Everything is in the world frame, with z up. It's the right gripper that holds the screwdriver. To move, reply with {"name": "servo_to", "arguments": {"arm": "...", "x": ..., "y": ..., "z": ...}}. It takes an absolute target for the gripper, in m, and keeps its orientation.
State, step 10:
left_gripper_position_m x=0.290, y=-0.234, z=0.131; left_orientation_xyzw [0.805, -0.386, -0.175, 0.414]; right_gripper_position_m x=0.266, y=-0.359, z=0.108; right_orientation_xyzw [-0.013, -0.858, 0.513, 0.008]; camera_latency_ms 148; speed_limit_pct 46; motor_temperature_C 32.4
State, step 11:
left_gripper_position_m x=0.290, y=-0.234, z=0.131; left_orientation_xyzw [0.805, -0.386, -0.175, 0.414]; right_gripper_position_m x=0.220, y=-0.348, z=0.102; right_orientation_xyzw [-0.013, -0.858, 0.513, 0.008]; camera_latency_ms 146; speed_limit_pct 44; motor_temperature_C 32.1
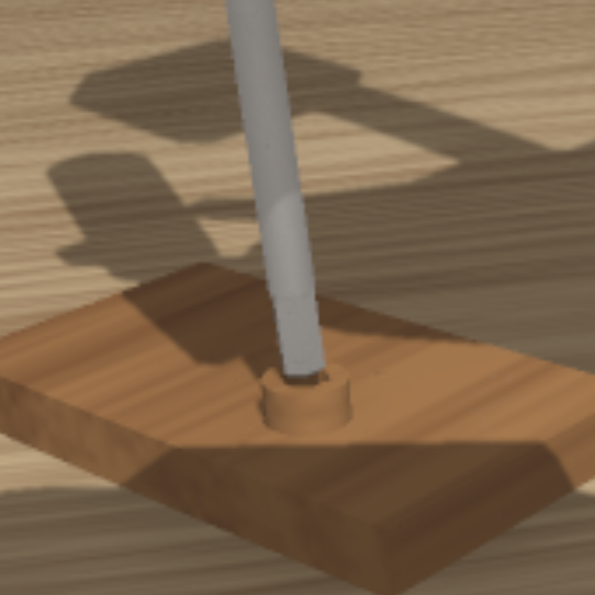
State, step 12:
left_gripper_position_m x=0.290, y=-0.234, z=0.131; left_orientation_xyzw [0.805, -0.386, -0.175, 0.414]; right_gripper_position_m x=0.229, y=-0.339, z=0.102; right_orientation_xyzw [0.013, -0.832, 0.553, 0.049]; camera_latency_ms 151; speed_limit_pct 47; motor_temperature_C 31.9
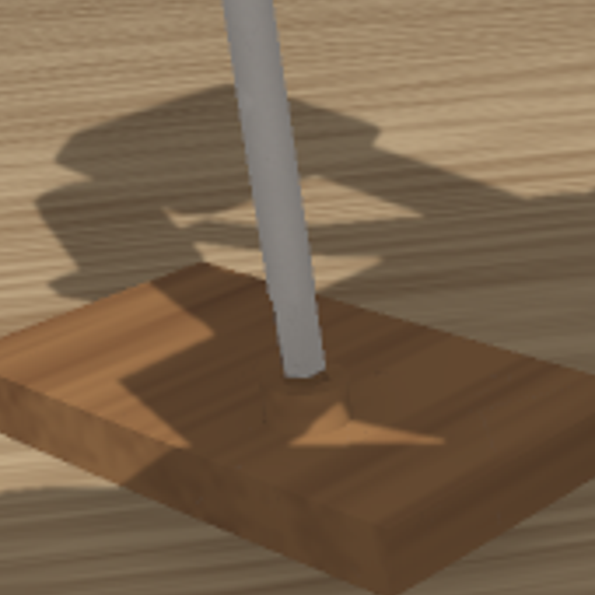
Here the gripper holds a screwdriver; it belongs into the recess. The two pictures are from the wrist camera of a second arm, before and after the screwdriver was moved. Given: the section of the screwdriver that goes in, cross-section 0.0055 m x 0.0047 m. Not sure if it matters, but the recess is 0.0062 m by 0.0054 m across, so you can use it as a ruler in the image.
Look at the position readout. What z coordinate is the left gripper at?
0.131 m
